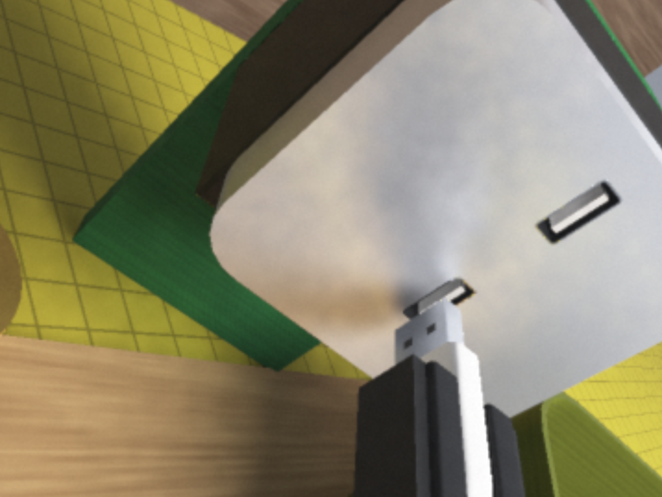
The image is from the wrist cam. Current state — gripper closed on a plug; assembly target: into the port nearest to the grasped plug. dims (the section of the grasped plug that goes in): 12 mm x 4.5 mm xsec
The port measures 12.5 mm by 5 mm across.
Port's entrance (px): [438, 302]
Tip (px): [426, 320]
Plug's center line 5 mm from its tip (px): [427, 340]
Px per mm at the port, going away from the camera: 4.1
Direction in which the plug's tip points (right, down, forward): [0.02, -0.72, 0.69]
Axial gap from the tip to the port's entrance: 2.8 mm
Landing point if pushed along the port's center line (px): [426, 309]
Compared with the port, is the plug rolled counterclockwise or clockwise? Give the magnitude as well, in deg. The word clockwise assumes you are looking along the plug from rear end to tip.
Counterclockwise, 1 deg
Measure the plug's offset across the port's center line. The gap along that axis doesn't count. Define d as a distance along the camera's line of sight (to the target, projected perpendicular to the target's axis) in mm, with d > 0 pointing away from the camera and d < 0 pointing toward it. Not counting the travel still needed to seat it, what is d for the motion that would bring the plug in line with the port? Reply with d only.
-1.6
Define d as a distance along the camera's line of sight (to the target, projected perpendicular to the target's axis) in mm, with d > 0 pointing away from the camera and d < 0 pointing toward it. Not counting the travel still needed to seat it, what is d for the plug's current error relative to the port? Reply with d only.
1.6
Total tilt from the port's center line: 0 deg
